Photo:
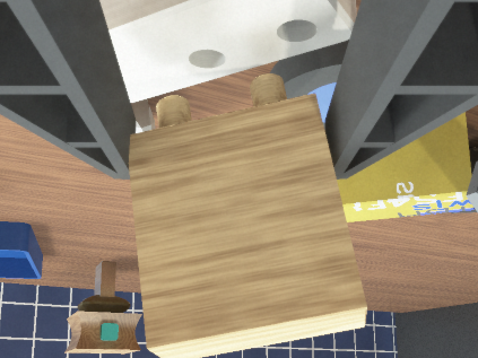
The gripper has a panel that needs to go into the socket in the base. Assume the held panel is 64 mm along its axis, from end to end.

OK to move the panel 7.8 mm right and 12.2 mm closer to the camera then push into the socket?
Not yet. Tilt the panel's tail end 9° left and 9° farther from the camera, pivoting on its tip. Twist it 22° counterclockwise, as seen from its tail end. Then make that move, and slide it straight in.
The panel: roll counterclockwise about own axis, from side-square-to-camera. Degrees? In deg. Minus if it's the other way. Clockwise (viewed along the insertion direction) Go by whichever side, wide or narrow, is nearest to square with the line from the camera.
5
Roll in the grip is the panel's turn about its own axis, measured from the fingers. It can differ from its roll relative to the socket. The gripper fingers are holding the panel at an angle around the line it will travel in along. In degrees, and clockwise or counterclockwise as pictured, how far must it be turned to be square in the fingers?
10 degrees, clockwise
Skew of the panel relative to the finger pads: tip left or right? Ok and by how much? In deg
8° left
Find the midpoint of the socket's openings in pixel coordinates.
(250, 45)
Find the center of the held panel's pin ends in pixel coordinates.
(218, 93)
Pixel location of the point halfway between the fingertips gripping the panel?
(230, 149)
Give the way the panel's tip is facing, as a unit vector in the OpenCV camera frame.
[-0.15, -0.91, 0.38]
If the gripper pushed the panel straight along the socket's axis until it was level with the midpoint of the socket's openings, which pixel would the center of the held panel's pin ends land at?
(219, 70)
